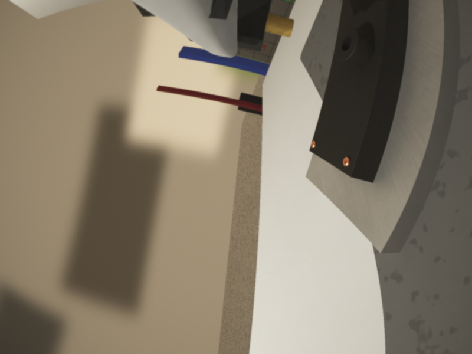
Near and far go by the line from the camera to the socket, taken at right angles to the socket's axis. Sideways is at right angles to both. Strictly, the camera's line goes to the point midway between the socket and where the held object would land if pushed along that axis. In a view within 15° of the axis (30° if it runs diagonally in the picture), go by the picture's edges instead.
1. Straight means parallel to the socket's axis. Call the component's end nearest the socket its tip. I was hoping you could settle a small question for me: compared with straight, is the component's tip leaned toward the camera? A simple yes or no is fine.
Yes
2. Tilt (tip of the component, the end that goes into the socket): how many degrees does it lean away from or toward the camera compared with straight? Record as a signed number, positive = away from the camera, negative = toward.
-7°
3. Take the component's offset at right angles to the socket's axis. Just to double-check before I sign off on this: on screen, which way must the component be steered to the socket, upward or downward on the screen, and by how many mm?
Upward, 4 mm
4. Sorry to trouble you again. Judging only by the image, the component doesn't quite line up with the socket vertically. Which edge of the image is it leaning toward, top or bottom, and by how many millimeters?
Bottom, 4 mm
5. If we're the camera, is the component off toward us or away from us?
toward us
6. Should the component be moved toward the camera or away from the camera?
away from the camera
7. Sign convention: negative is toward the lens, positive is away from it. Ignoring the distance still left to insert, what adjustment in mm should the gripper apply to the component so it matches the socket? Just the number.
11
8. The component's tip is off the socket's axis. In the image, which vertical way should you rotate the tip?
Down
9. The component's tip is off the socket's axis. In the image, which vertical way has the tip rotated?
Up
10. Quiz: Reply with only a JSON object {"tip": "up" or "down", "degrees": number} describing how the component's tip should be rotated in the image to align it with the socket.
{"tip": "down", "degrees": 5}
